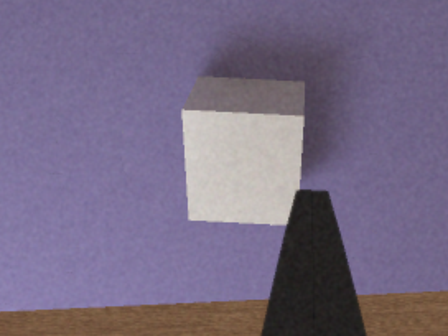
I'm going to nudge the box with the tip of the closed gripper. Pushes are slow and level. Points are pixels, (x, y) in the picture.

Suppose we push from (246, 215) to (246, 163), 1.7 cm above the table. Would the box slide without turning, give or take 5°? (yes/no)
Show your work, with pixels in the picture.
In the picture, it goes mostly up.
The center of mass is at (247, 150). Projected to the push's height, it's at (248, 146).
The push's line passes through the center of mass.
Pushing up, through the center of mass, slides it with almost no turn.
Answer: yes
